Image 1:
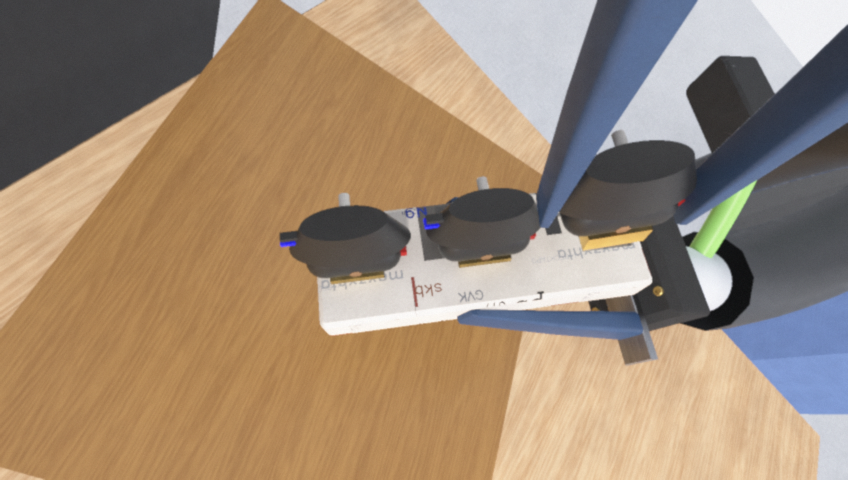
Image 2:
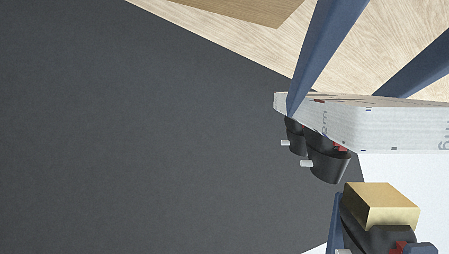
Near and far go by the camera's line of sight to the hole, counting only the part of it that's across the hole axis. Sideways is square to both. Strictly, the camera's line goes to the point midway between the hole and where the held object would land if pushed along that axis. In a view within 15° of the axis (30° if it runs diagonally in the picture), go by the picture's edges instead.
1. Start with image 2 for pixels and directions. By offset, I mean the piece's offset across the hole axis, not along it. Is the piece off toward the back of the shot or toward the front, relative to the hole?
Toward the back
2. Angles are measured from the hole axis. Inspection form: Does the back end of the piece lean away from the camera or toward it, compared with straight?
The back end leans 5.7° away from the camera.
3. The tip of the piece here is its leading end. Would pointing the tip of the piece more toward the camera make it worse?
Yes
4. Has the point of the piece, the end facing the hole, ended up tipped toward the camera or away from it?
Toward the camera
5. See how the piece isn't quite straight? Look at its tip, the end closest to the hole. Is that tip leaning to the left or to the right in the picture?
Right
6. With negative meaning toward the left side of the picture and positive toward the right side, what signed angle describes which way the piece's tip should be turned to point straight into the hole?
-4.0°
